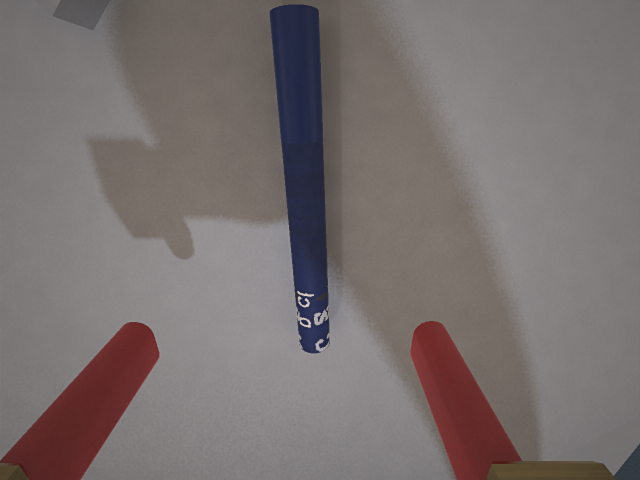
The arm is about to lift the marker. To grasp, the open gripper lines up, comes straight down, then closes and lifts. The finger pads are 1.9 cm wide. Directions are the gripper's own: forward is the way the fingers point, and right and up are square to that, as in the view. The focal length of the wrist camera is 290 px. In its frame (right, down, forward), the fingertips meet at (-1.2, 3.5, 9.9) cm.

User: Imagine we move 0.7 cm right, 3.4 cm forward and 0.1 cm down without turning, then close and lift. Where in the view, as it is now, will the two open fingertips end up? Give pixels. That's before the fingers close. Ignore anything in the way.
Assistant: (212, 289) and (405, 288)

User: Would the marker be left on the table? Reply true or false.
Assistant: true

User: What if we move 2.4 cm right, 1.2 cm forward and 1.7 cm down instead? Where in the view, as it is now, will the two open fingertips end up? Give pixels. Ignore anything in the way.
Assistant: (243, 353) and (457, 352)

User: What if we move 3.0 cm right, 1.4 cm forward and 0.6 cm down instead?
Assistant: (255, 327) and (474, 326)

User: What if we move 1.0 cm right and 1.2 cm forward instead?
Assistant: (199, 319) and (427, 318)
